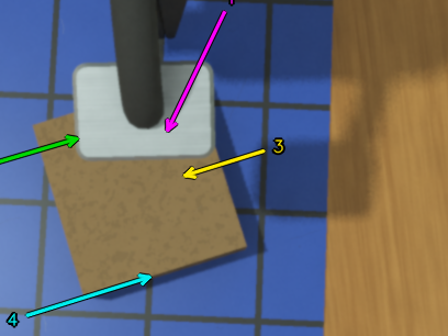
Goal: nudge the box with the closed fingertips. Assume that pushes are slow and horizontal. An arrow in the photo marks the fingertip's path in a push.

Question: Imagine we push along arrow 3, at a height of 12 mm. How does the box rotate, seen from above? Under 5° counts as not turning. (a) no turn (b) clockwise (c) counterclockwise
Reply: a
